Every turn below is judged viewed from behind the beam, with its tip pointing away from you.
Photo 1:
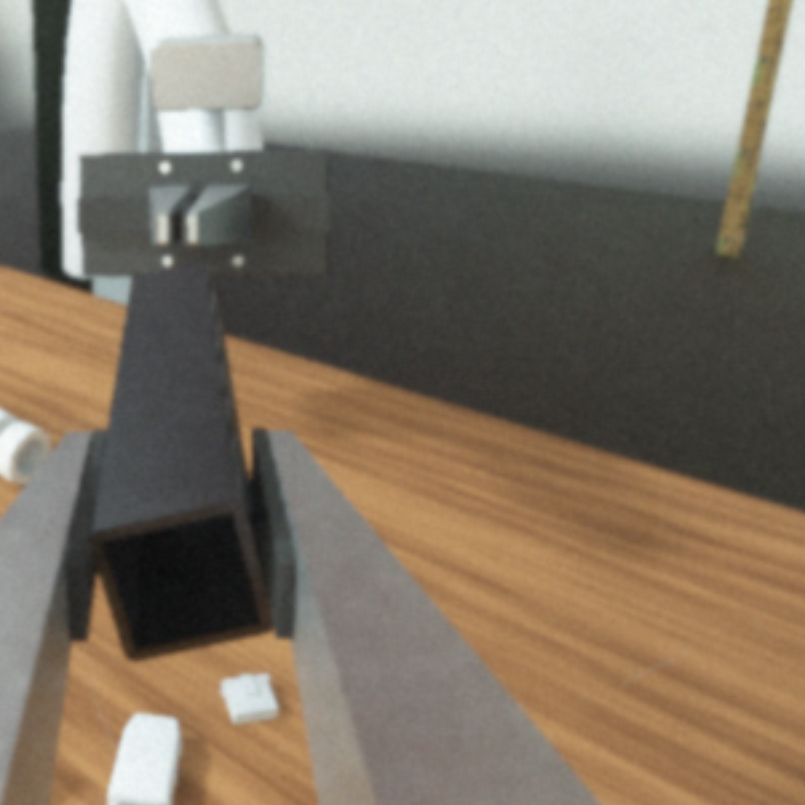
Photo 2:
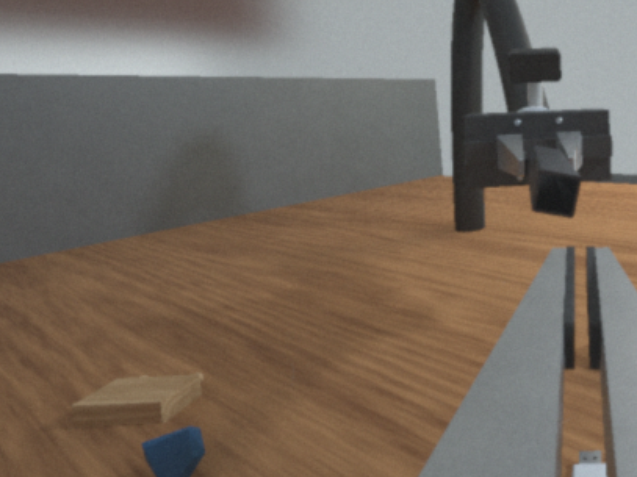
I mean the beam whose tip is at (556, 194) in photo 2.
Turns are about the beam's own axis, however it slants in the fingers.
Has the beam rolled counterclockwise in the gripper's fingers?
Yes
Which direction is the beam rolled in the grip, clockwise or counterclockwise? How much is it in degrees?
Counterclockwise, 14°
